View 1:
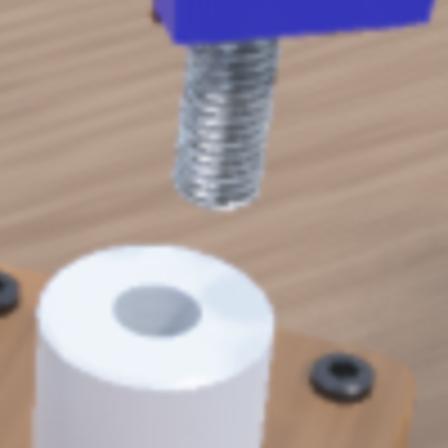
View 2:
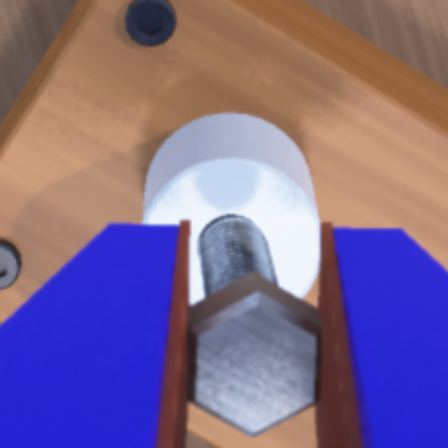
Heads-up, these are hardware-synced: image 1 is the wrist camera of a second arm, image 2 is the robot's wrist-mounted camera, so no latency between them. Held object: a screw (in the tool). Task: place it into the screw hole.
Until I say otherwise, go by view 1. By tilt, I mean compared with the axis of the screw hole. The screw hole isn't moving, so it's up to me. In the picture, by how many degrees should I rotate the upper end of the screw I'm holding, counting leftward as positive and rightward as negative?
2°
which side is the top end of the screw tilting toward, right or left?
right
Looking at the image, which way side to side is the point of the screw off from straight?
Left
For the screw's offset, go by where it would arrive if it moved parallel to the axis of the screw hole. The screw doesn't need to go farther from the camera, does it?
No, it doesn't.
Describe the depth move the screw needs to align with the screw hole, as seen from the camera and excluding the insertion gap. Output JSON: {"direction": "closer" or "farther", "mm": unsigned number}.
{"direction": "closer", "mm": 1}
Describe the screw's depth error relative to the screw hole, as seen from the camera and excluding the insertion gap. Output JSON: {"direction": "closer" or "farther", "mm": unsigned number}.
{"direction": "farther", "mm": 1}
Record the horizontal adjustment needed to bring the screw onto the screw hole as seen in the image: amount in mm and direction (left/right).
3 mm left
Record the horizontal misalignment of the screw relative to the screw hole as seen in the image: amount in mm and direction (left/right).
3 mm right
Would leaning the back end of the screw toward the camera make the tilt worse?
Yes
